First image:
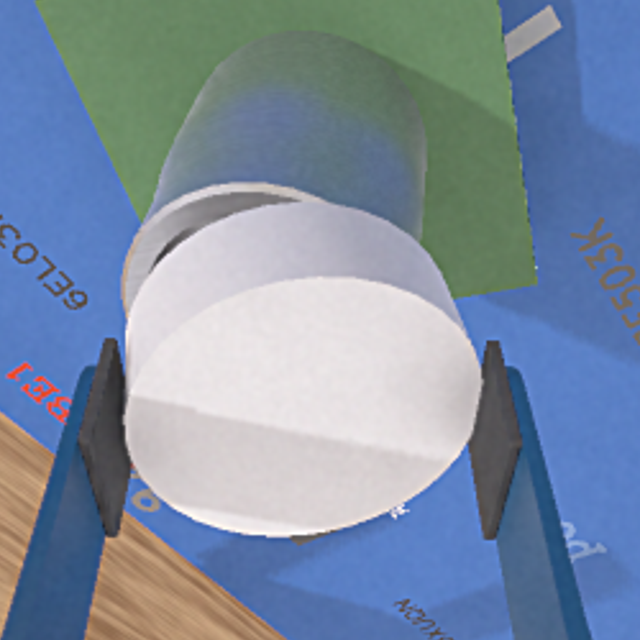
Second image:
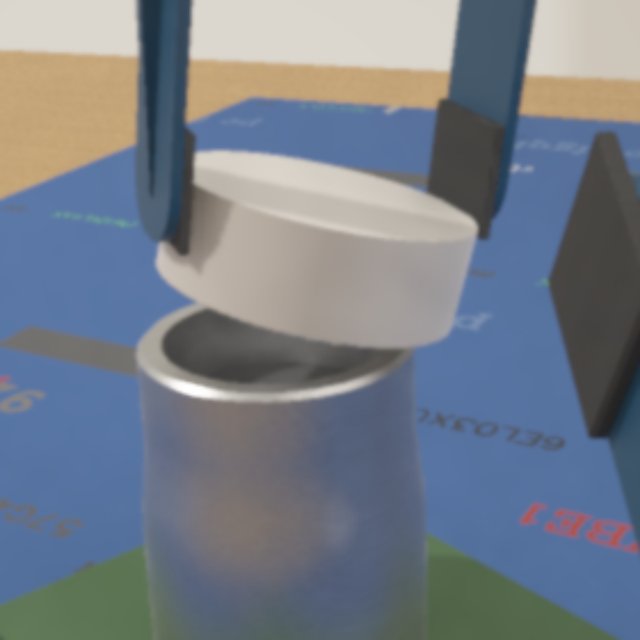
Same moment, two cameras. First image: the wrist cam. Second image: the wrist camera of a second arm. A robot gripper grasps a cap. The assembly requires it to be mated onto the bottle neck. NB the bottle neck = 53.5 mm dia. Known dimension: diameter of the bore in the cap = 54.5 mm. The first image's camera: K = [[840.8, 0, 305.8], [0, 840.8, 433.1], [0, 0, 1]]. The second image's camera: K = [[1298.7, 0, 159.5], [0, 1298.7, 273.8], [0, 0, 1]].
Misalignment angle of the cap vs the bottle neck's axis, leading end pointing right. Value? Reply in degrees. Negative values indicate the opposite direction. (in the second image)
-15.0
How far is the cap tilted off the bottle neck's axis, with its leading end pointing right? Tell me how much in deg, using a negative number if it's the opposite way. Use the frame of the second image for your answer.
-15.0
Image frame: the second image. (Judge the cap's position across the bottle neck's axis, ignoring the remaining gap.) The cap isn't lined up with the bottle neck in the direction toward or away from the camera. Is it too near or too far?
Too far
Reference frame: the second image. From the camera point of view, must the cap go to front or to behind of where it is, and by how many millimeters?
To front, 2.8 mm
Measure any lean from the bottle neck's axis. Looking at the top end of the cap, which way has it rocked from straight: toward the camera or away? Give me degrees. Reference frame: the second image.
Away from the camera, 3.8°
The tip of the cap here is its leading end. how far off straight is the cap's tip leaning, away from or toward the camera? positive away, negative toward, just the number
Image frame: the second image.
-3.8°
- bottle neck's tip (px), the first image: (262, 319)
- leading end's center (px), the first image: (291, 346)
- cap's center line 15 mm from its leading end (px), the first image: (303, 405)
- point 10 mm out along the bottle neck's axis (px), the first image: (252, 353)
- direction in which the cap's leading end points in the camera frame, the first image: [-0.14, -0.71, 0.69]
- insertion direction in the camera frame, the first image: [0.13, -0.69, 0.71]
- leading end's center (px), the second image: (302, 291)
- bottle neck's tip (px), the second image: (273, 336)
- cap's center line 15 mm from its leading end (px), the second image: (319, 217)
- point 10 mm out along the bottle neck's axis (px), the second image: (271, 288)
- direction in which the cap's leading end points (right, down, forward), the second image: [-0.19, 0.94, 0.29]
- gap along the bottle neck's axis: 8.1 mm
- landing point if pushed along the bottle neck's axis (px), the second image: (304, 329)
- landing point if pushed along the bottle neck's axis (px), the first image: (297, 319)
